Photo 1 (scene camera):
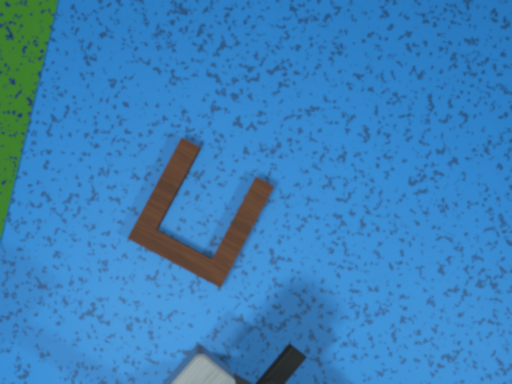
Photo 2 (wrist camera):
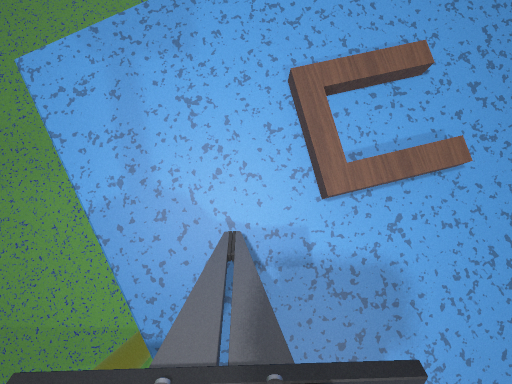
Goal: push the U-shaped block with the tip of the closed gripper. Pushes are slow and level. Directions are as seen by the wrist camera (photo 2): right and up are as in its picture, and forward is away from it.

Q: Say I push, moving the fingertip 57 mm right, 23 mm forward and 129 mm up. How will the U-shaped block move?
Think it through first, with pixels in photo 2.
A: The push goes from (232, 234) to (318, 41).
In photo 2, it goes mostly up.
The center of mass is at (362, 121).
The push's line passes left of the center of mass.
Pushing up, left of the center of mass, turns it clockwise.
Answer: It slides, and turns clockwise by about 20° (seen from above).
